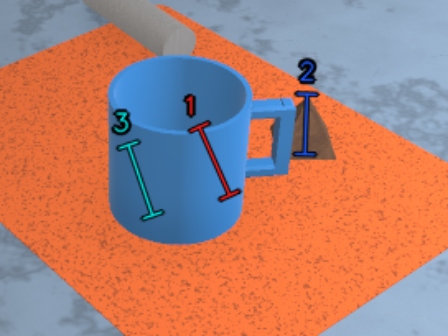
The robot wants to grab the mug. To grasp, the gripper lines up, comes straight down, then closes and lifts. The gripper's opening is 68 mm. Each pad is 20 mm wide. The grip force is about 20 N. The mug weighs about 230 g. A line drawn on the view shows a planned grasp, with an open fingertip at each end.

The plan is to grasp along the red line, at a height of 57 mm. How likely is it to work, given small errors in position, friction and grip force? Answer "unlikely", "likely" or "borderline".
likely
